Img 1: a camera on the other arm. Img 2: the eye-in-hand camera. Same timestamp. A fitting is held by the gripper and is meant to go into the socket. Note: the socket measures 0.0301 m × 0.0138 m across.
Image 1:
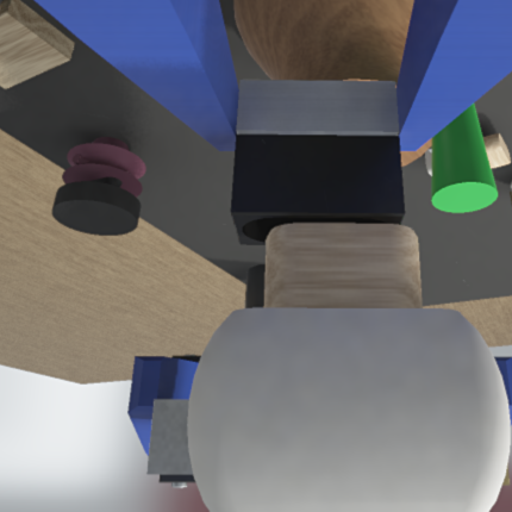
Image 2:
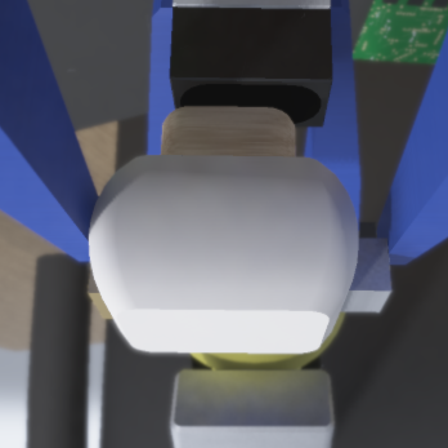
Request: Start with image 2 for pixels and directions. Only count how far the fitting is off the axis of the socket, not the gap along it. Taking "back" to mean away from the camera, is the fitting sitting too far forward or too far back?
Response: too far back
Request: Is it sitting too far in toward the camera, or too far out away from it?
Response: Too far out away from it
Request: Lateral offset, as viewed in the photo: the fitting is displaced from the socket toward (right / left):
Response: Left
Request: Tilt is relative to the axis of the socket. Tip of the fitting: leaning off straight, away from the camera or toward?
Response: Away
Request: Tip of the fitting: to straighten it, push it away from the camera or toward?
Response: Toward
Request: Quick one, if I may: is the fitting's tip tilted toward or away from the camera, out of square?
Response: Away
